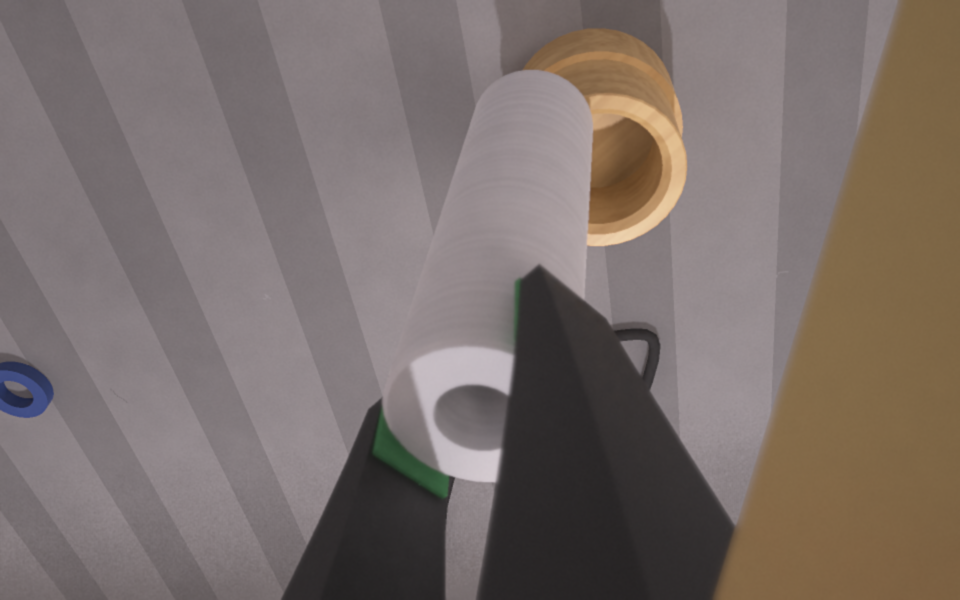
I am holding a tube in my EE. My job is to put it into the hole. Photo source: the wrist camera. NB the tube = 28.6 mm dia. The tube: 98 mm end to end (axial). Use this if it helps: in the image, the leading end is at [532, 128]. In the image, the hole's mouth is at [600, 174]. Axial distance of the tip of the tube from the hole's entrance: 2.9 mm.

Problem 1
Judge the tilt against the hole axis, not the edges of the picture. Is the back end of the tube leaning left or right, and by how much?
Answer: Left, 4°

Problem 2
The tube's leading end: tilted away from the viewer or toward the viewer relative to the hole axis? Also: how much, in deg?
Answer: 0°

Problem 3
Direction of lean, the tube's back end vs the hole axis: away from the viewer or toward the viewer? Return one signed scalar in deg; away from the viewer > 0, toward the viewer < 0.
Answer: 0

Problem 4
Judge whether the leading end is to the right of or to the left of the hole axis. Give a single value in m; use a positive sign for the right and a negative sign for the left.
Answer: -0.0157

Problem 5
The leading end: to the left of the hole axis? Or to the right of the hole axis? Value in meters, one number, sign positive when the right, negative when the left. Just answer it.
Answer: -0.0157

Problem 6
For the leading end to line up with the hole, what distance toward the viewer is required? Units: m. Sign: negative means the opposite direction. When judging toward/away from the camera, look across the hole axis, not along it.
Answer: -0.0153

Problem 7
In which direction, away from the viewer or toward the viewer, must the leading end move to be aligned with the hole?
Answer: Away

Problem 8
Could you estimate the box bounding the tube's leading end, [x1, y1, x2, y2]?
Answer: [472, 70, 592, 181]

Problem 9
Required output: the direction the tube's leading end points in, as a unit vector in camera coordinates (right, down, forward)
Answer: [0.13, -0.59, 0.80]

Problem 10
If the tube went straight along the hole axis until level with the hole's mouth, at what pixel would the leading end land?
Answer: [532, 123]

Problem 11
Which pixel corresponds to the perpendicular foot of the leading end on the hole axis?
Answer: [601, 180]
